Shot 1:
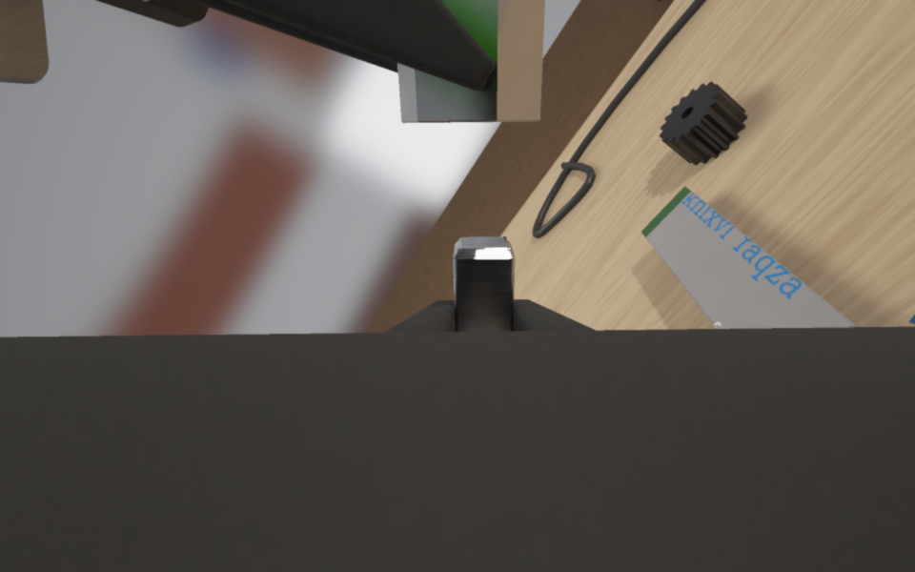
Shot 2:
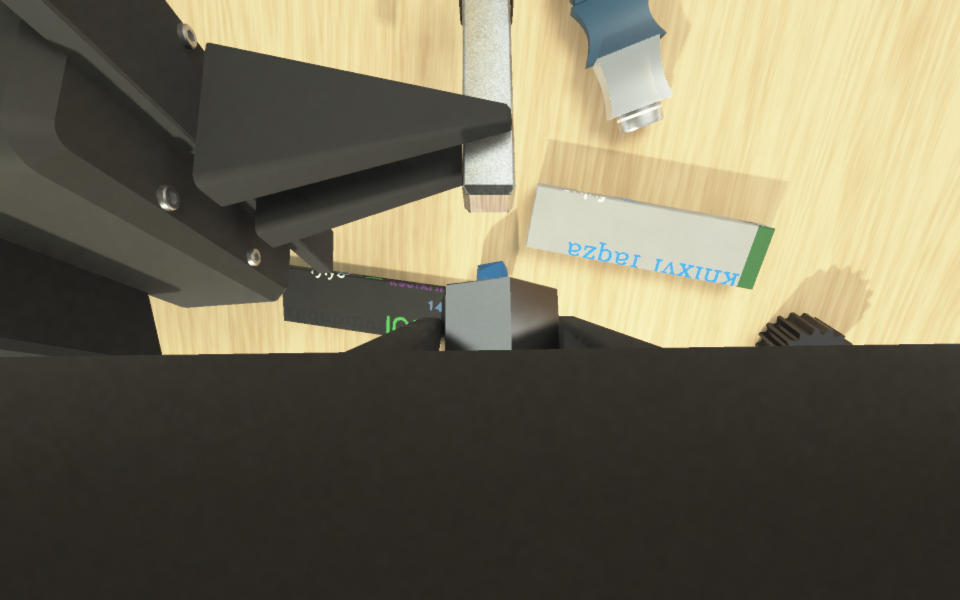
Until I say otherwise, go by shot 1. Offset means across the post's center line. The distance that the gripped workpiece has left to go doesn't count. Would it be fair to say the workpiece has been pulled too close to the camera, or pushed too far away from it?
pushed

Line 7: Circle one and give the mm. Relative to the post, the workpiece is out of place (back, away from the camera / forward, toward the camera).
Back, away from the camera, 1 mm

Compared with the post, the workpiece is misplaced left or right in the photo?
Left

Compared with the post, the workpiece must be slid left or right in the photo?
Right

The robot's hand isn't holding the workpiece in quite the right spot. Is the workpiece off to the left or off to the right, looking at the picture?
It's off to the left.
